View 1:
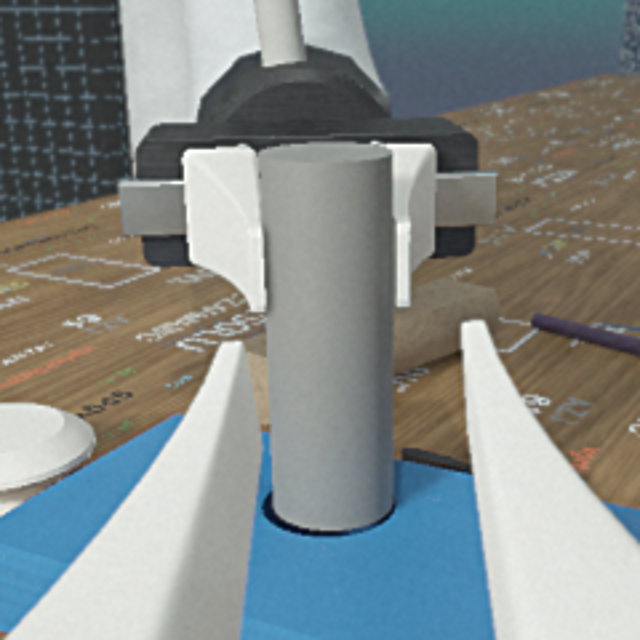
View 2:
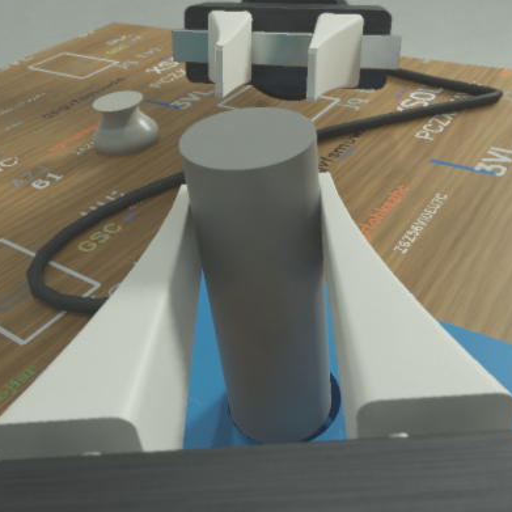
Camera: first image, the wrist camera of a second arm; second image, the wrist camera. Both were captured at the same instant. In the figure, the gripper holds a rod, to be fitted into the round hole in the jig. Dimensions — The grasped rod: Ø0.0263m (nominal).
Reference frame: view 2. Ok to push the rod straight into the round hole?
Yes. It's lined up and straight, so slide it straight in.
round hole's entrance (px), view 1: (329, 504)
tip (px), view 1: (333, 501)
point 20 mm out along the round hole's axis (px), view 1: (327, 420)
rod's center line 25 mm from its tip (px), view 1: (331, 395)
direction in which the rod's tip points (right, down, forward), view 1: [0.01, 0.94, 0.35]
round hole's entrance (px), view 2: (283, 397)
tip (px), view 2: (280, 400)
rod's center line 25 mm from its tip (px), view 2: (271, 329)
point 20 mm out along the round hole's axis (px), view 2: (277, 342)
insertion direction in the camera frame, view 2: [0.10, 0.84, 0.53]
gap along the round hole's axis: 0.2 mm
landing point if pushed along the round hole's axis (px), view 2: (280, 400)
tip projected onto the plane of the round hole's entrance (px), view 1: (333, 501)
